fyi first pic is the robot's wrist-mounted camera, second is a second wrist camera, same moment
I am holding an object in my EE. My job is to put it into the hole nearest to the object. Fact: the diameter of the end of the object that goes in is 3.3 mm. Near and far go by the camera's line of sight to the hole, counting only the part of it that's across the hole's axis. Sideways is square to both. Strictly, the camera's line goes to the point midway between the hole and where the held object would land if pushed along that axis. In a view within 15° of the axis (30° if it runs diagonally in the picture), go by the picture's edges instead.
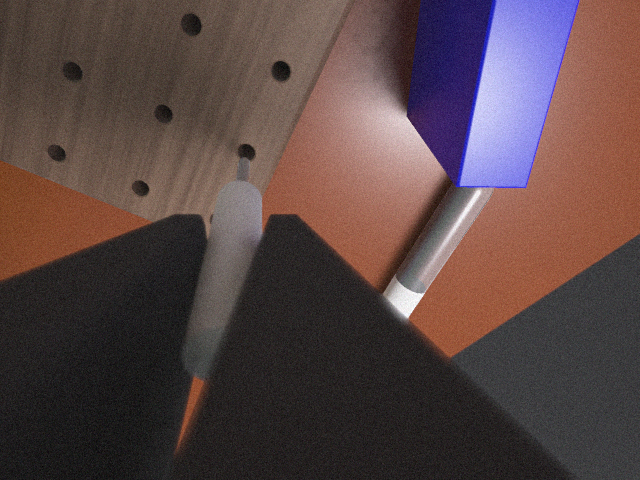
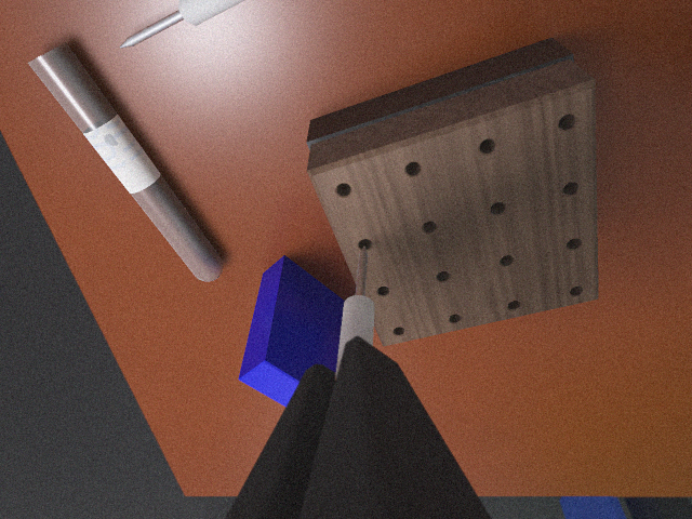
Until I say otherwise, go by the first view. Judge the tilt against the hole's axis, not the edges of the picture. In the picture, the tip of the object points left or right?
left
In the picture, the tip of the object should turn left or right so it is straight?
right
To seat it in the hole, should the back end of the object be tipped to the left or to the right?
left
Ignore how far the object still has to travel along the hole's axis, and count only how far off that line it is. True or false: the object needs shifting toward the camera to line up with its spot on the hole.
True
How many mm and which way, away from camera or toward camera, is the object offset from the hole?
0.7 mm away from the camera.
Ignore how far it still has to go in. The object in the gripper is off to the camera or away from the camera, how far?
Away from the camera, 0.7 mm.
